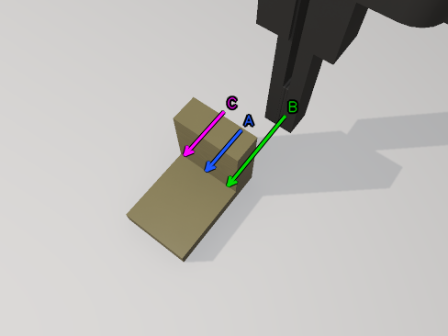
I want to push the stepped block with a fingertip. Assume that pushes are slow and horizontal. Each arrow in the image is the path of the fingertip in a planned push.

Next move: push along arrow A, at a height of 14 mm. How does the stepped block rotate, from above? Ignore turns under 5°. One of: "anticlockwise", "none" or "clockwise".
none
